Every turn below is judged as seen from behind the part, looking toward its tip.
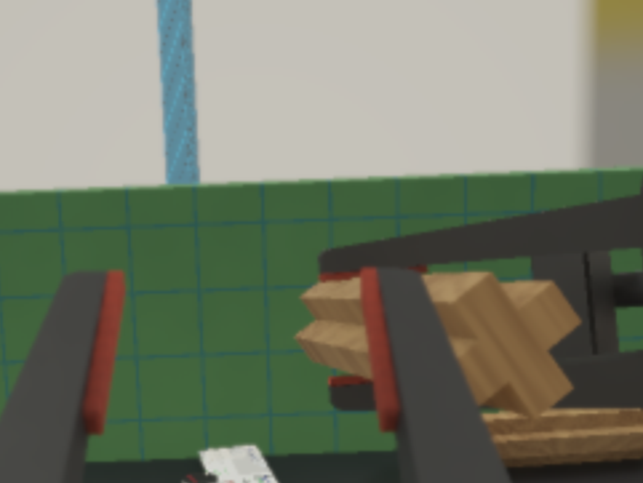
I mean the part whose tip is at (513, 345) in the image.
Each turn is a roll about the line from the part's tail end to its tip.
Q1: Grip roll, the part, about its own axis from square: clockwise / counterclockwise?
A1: clockwise
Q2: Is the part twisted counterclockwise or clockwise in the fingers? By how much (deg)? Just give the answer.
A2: clockwise, 32 degrees
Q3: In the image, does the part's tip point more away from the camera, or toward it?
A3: toward
